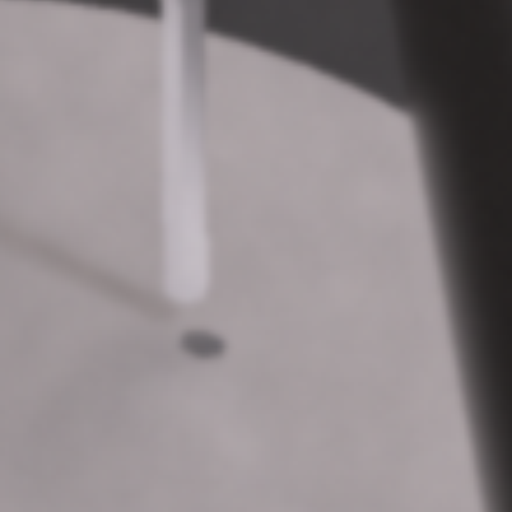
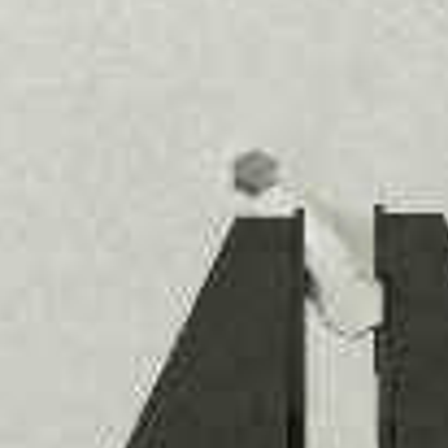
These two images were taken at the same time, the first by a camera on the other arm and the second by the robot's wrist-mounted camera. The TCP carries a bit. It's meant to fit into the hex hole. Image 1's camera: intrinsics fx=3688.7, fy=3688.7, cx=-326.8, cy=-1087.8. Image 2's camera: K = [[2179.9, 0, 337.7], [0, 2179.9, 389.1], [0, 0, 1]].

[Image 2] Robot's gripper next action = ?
Swing the bit's rear end 6° to the left and 8° toward the bottom of the picture, pivoting on its leading end. Move the bit 2 mm to the left and 2 mm toward the top of the picture. Then push it straight in.
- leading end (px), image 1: [185, 290]
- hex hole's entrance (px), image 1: [202, 344]
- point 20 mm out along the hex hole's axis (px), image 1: [227, 135]
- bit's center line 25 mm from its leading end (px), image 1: [183, 45]
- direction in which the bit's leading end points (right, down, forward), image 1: [0.05, 0.95, 0.31]
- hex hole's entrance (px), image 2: [254, 174]
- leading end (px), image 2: [278, 207]
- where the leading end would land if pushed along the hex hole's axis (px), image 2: [279, 198]
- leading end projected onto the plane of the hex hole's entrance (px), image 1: [181, 326]
